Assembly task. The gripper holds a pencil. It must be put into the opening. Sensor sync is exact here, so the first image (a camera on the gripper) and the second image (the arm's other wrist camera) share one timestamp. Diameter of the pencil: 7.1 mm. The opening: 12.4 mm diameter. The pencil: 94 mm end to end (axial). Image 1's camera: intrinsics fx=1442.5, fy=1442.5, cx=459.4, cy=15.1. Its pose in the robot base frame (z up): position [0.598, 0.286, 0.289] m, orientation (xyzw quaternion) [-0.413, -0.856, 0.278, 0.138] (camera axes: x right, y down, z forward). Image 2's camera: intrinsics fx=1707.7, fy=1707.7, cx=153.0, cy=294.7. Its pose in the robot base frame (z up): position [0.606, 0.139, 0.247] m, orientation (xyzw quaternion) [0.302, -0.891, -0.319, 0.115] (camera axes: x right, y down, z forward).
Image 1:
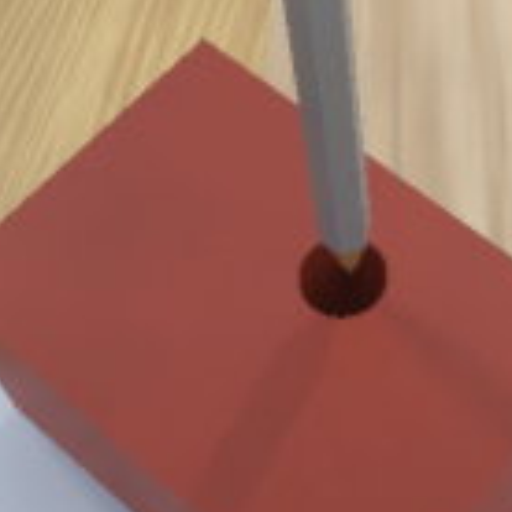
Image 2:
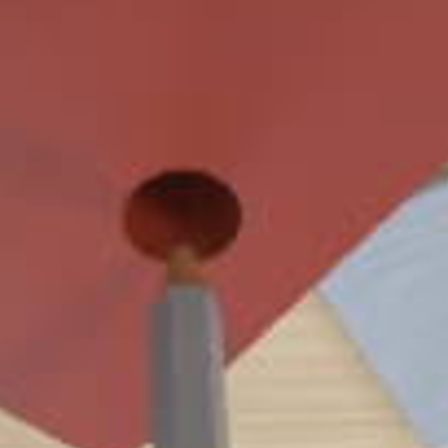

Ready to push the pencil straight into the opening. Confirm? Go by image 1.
Yes. It's lined up and straight, so slide it straight in.
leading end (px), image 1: (350, 271)
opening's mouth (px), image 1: (343, 276)
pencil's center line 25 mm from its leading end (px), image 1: (339, 180)
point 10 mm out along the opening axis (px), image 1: (338, 242)
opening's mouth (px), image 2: (181, 218)
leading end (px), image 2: (181, 236)
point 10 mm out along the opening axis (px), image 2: (184, 280)
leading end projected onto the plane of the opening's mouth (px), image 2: (181, 226)
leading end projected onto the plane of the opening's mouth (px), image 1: (350, 277)
